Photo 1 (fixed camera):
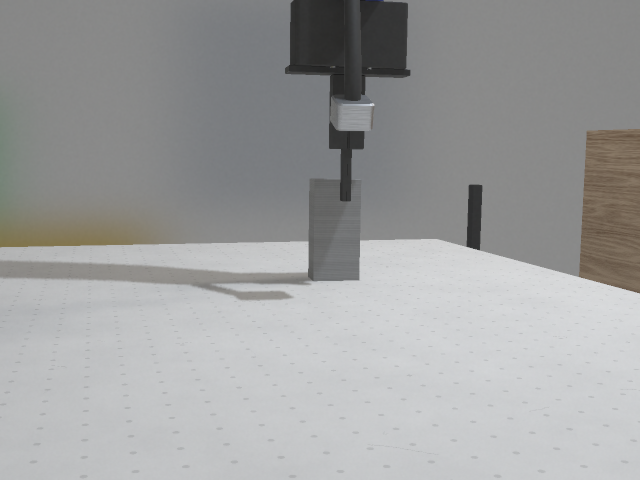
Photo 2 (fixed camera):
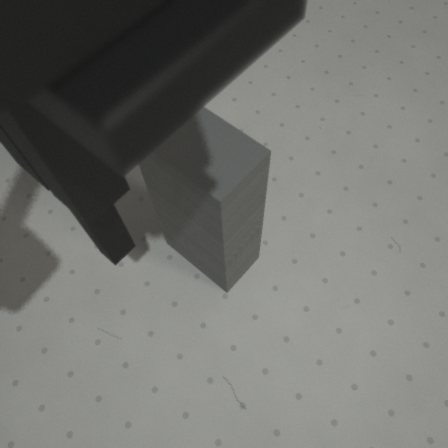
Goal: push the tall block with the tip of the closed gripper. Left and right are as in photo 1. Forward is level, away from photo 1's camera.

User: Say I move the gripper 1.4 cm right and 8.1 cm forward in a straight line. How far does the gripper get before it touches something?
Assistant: About 3.0 cm
